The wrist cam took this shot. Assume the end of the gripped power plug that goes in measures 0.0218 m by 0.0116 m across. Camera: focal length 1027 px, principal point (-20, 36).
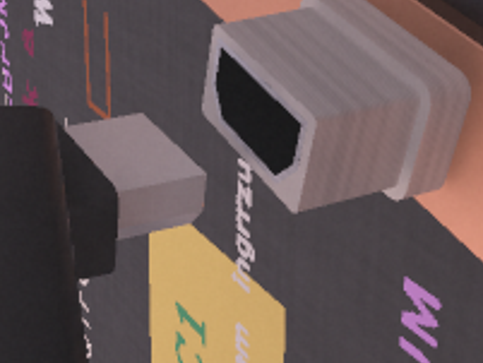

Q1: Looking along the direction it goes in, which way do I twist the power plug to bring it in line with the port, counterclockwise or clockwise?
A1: Twist it 7° clockwise.
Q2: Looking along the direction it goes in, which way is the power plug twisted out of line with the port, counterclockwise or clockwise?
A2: It's twisted 7° counterclockwise out of line.
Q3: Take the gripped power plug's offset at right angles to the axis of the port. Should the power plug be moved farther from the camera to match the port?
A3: No
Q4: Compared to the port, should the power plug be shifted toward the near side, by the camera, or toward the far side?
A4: Toward the near side, 19.5 mm.
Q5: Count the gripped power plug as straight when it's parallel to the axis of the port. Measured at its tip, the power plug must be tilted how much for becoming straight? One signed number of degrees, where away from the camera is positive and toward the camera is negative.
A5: -2°
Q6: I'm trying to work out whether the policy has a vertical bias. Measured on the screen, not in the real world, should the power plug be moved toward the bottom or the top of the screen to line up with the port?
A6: Top
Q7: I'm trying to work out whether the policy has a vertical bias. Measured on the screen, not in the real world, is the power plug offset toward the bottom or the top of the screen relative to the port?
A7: Bottom
